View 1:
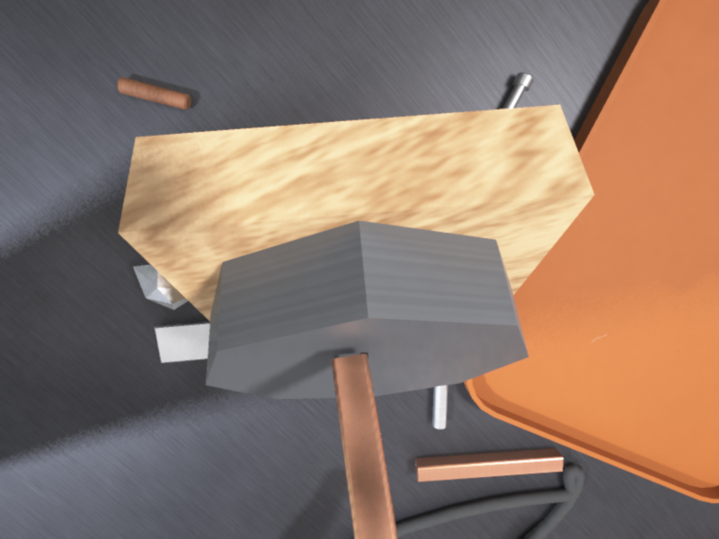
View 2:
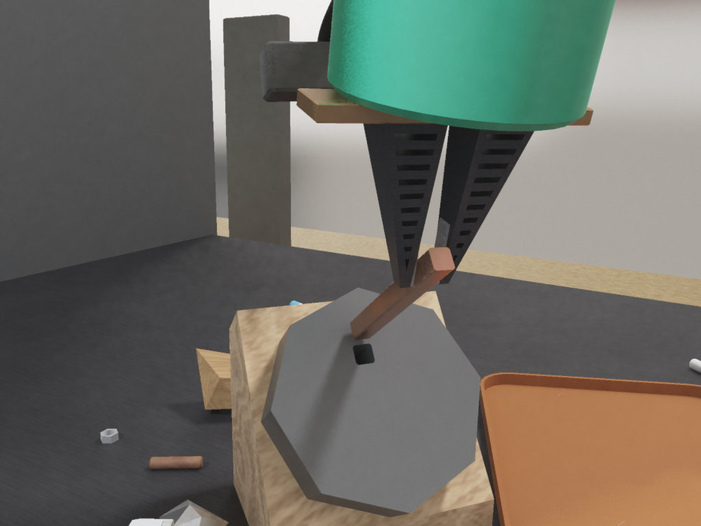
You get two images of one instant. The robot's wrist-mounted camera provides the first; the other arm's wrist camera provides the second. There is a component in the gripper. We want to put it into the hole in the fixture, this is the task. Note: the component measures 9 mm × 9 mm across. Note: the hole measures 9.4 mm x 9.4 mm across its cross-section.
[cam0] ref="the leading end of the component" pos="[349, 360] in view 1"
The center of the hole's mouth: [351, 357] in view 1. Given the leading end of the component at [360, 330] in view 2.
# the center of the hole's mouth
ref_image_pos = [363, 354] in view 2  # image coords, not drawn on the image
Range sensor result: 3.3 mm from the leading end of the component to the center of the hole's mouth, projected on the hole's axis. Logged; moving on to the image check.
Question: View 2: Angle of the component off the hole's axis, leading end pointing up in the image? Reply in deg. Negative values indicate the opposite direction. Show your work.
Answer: Leading end at [360, 330]
50 mm back along its center line: [408, 287]
If it were straight, that would be at [400, 288]
The difference has a component of 2.0 px up in the image
At about 2.34 px/mm, that's 2.0 / 2.34 = 0.9 mm
Its back end leans asin(0.9 / 50) = 1° that way, so its leading end points down in the image
Answer: -1

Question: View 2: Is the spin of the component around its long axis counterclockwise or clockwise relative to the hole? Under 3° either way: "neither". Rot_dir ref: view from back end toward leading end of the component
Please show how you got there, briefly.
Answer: Across its leading end, its midline runs from [358, 320] to [362, 339]
Matched to the hole, that would run from [358, 320] to [362, 339]
So it's rolled about 0°
Answer: neither

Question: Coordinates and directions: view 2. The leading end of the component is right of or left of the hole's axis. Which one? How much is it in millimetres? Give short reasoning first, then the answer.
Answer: Leading end at [360, 330], hole at [363, 354]
Gap along the axis ≈ 3.3 mm
Pushed straight in, it lands at [358, 332]
Its miss has a component of 5.5 px left
Scale that way ≈ 2.07 px/mm
Offset = 5.5 / 2.07 = 2.7 mm
Answer: 2.7 mm left

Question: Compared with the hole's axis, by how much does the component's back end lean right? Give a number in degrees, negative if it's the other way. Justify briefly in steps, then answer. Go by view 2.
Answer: Leading end at [360, 330]
50 mm back along its center line: [408, 287]
If it were straight, that would be at [400, 288]
The difference has a component of 8.6 px right
At about 2.39 px/mm, that's 8.6 / 2.39 = 3.6 mm
Its back end leans asin(3.6 / 50) = 4° that way, so its leading end points left
Answer: 4

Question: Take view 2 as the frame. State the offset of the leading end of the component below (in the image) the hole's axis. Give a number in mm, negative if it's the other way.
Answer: -10.3

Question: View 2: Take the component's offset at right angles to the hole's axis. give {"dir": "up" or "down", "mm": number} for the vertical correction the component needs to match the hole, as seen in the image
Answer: {"dir": "down", "mm": 10.3}
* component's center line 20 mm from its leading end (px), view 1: [362, 445]
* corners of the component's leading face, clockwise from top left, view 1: [330, 359], [367, 353], [367, 361], [333, 367]
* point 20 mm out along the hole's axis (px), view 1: [357, 434]
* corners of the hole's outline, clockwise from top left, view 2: [352, 345], [370, 343], [375, 362], [356, 365]
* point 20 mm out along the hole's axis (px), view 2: [378, 340]
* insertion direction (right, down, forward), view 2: [-0.30, 0.42, 0.86]
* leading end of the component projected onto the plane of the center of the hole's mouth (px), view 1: [348, 347]

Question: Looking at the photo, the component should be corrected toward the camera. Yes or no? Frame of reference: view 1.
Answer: No
